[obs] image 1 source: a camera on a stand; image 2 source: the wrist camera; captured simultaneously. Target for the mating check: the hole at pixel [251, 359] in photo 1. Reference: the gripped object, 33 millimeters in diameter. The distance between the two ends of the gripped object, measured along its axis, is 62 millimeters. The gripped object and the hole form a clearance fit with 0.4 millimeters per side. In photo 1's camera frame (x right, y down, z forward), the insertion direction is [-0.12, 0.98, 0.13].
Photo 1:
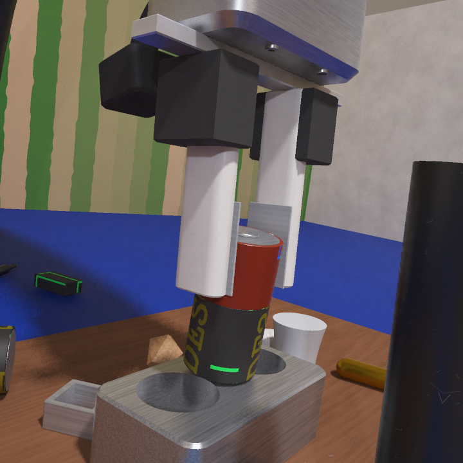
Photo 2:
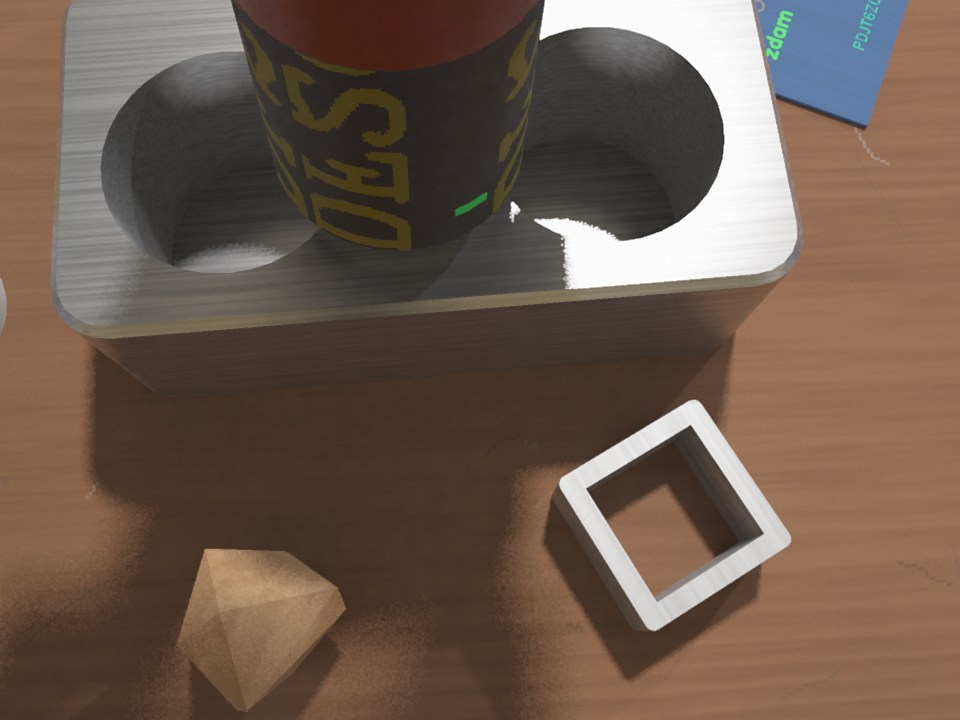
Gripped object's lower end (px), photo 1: (219, 363)
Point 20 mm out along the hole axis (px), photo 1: (257, 320)
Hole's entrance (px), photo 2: (225, 158)
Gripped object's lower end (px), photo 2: (398, 143)
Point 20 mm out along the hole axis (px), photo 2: (182, 72)
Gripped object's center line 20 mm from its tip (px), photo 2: (392, 36)
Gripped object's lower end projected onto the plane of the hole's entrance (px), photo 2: (400, 156)
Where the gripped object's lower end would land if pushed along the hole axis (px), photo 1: (218, 370)

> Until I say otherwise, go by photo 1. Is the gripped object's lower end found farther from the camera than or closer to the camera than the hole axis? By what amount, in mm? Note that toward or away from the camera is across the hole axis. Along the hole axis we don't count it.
Closer, 19 mm

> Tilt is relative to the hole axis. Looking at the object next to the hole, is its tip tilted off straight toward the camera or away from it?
Its tip is tilted off away from the camera.

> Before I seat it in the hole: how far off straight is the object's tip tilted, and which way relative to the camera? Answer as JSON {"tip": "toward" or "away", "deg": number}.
{"tip": "away", "deg": 5.5}

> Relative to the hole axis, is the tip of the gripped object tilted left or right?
Left

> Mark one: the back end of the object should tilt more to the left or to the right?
left
